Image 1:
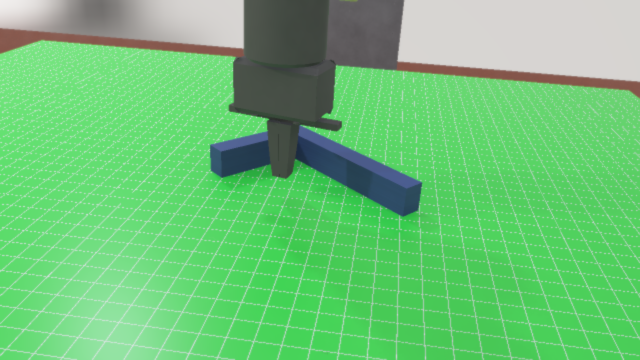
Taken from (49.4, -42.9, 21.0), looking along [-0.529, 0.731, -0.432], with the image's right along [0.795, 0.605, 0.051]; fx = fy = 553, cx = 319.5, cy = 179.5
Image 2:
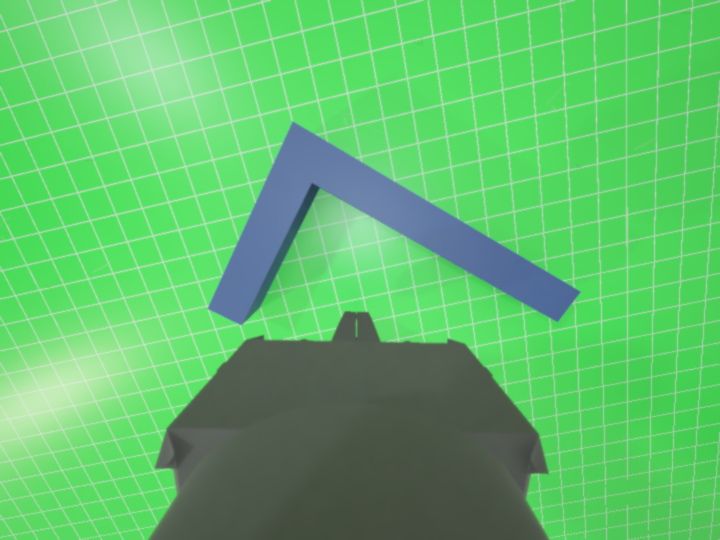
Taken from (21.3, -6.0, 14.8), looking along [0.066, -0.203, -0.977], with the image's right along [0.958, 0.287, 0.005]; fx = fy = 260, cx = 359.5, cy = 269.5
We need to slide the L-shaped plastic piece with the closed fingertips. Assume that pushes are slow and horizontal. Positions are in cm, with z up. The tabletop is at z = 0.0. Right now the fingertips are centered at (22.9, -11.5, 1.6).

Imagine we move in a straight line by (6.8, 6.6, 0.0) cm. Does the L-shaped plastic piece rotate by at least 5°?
Yes
